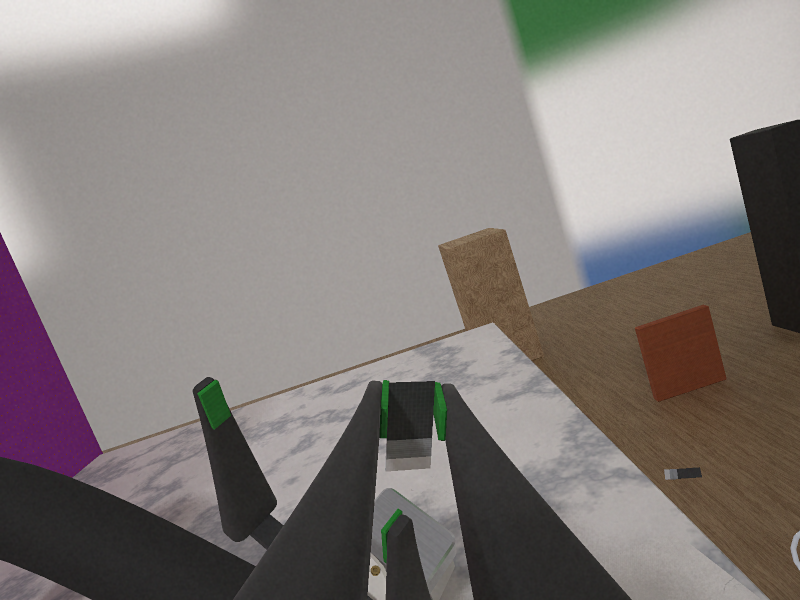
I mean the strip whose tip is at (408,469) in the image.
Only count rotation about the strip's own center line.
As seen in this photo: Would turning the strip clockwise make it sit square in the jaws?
yes

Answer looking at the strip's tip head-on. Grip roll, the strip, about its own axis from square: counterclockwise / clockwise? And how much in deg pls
clockwise, 13 deg

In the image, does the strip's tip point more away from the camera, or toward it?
away

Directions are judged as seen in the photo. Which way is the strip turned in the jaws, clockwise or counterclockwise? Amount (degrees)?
counterclockwise, 13 deg
